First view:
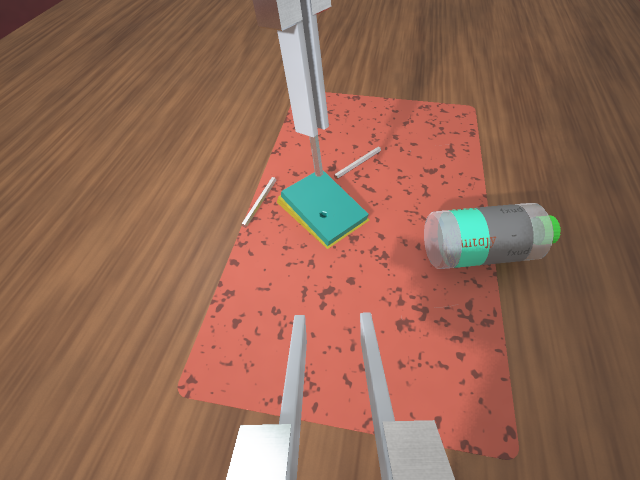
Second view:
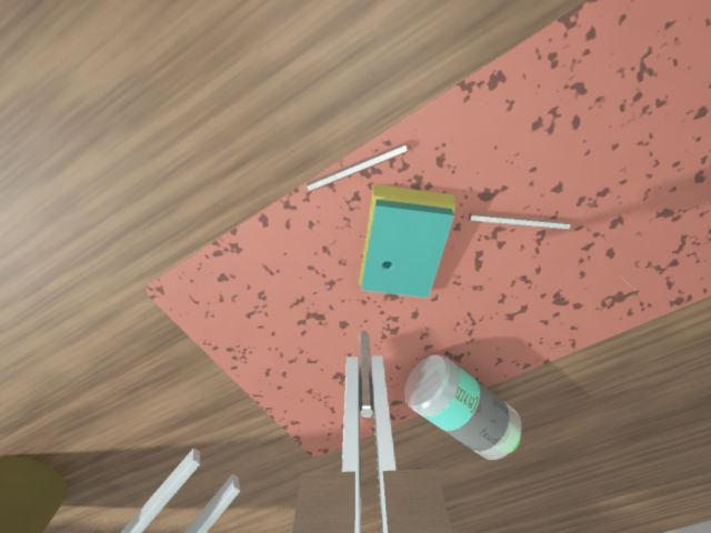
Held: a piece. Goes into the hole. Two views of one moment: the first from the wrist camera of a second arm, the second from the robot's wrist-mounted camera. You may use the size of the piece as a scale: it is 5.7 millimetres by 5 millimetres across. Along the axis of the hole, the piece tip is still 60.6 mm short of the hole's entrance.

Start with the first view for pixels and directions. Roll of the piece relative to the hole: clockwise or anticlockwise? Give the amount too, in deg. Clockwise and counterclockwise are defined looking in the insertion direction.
Can't tell exactly from this view: somewhere between 14° clockwise and 19° anticlockwise. I'd look again from closer, or from another side.
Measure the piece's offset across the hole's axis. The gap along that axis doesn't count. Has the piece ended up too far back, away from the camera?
No
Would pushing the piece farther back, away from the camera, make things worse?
No
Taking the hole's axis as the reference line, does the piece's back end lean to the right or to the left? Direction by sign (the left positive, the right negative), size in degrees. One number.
14
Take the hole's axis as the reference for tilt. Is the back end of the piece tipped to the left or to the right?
left
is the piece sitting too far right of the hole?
no
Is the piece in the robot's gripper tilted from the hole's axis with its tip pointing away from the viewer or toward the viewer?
toward
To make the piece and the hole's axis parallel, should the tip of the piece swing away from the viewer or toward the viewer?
away
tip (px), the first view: (319, 174)
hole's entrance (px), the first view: (323, 214)
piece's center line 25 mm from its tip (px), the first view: (314, 142)
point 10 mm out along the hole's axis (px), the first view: (324, 207)
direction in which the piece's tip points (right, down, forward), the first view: [0.12, 0.71, 0.70]
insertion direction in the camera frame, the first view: [-0.10, 0.52, 0.85]
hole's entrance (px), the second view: (387, 265)
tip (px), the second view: (363, 335)
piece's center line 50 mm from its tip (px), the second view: (366, 394)
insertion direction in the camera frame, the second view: [0.04, -0.61, 0.79]
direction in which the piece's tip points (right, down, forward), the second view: [0.01, -0.33, 0.94]
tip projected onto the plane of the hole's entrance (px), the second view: (365, 265)
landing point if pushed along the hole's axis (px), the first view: (312, 224)
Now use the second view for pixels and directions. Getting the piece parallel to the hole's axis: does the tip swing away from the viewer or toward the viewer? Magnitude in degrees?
toward, 18°
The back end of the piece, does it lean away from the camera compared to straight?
No
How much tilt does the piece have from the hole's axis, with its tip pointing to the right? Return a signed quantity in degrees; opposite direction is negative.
-2
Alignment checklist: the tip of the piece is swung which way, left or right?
left
